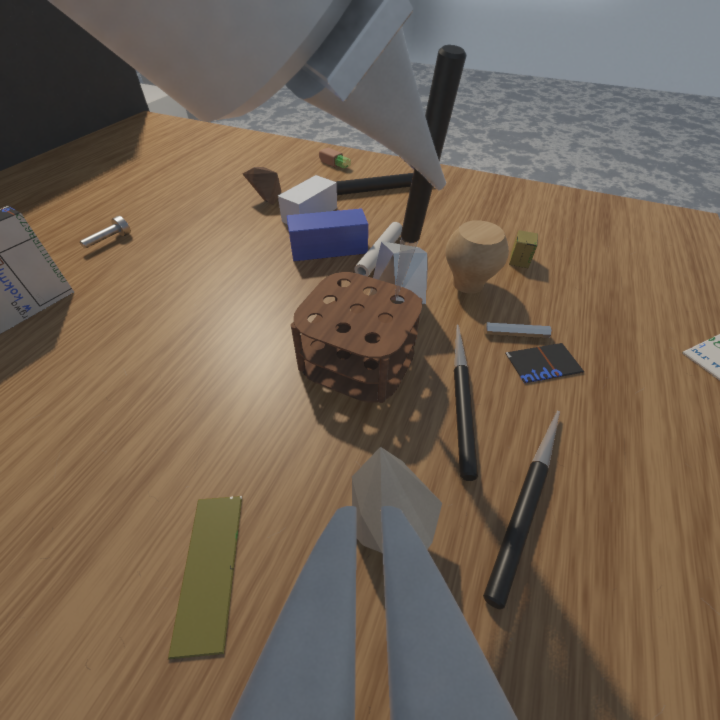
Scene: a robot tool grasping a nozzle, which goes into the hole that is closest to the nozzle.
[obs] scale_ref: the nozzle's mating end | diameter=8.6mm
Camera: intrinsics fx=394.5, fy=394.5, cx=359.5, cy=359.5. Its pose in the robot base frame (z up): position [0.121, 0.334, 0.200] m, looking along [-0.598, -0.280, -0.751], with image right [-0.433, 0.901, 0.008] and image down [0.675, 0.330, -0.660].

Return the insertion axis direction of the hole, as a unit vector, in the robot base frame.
[0.00, 0.00, -1.00]
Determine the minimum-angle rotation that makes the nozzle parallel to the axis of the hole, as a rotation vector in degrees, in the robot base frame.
[7, -5, 0]
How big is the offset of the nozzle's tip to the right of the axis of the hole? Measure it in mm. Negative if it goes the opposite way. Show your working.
Bottom at (396, 296), hole at (385, 317)
Gap along the axis ≈ 14.0 mm
Pushed straight in, it lands at (394, 314)
Its miss has a component of 8.8 px to the right
Scale that way ≈ 1.7 px/mm
Offset = 8.8 / 1.7 = 5.2 mm
Answer: 5.2
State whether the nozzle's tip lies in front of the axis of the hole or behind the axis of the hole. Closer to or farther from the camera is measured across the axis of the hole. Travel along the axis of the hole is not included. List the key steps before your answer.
Bottom at (396, 296), hole at (385, 317)
Gap along the axis ≈ 14.0 mm
Pushed straight in, it lands at (394, 314)
Its miss has a component of 3.4 px away from the viewer
Scale that way ≈ 1.14 px/mm
Offset = 3.4 / 1.14 = 3.0 mm
Answer: behind
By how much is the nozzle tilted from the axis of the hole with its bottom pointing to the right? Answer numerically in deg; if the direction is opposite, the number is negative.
-5
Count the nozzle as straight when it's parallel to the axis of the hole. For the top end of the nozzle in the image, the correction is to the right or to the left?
left
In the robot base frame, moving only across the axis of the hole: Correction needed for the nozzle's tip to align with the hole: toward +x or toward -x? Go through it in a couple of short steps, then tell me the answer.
Move to the right ≈ -5.2 mm, along [-0.33, 0.94, 0.00]
Move away from the viewer ≈ -3.0 mm, along [-0.94, -0.33, 0.00]
x: -5.2 × -0.33 + -3.0 × -0.94 = 4.5 mm
Answer: +x
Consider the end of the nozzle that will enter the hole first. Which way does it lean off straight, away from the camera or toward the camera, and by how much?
Away from the camera, 7°
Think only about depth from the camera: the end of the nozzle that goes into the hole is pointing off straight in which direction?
Away from the camera
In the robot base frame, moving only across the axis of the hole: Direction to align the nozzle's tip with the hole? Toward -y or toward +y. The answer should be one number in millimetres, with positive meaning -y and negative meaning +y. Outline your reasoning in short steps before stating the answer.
Move to the right ≈ -5.2 mm, along [-0.33, 0.94, 0.00]
Move away from the viewer ≈ -3.0 mm, along [-0.94, -0.33, 0.00]
y: -5.2 × 0.94 + -3.0 × -0.33 = -3.9 mm
Answer: 3.9
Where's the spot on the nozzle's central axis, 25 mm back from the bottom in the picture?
(404, 263)
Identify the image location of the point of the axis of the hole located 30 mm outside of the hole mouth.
(388, 275)
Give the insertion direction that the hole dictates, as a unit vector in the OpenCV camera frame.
[-0.01, 0.66, 0.75]
